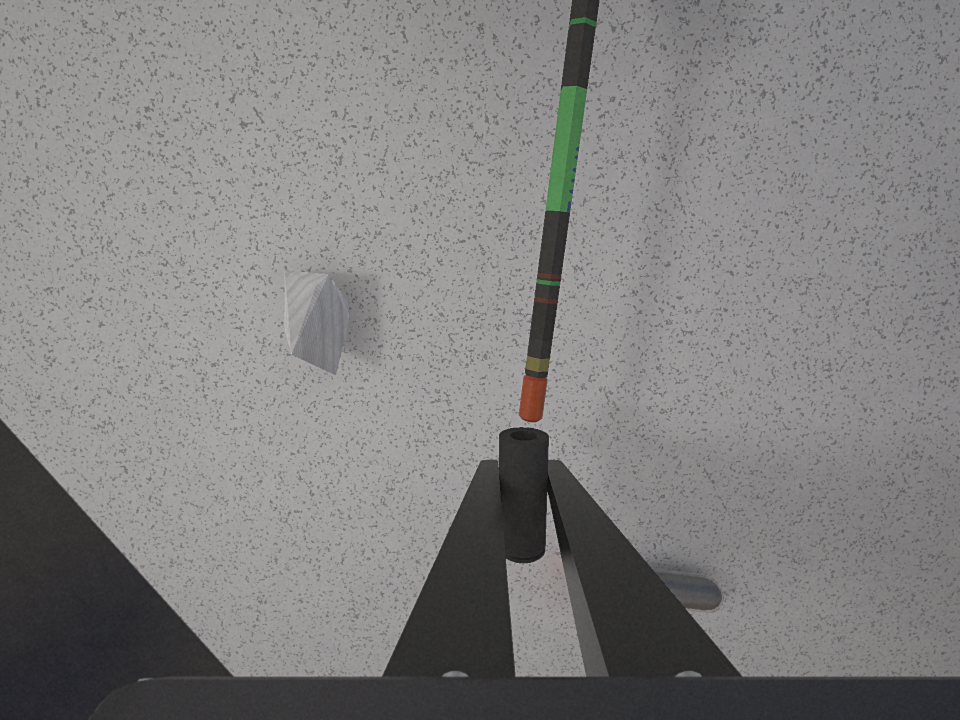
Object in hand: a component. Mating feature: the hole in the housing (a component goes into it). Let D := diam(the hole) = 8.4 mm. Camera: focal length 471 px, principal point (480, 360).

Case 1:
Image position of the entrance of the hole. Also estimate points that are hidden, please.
(523, 435)
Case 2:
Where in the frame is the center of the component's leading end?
(530, 419)
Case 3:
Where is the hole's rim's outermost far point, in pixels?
(524, 430)
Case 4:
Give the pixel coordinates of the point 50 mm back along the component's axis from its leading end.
(552, 251)
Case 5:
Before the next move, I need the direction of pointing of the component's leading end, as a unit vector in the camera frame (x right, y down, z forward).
[-0.10, 0.97, 0.23]
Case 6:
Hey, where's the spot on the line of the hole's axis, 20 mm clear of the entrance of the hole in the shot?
(525, 371)
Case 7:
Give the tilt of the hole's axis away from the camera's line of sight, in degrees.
69.7°
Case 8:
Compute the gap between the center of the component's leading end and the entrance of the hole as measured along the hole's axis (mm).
5 mm
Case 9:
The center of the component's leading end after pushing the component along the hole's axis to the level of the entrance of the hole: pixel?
(529, 434)
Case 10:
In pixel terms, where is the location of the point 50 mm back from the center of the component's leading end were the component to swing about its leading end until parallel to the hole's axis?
(533, 250)
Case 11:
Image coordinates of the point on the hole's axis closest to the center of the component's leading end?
(524, 419)
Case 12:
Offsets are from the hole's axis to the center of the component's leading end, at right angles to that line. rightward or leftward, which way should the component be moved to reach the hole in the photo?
leftward
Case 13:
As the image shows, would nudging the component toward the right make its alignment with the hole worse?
Yes
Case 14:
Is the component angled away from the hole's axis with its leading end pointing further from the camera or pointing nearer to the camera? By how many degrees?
further, 1.6°
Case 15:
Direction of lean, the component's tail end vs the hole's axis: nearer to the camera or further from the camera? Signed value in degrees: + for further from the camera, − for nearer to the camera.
-1.6
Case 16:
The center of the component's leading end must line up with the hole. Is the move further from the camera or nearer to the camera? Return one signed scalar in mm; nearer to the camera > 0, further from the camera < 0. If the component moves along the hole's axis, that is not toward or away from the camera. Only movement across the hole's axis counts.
1
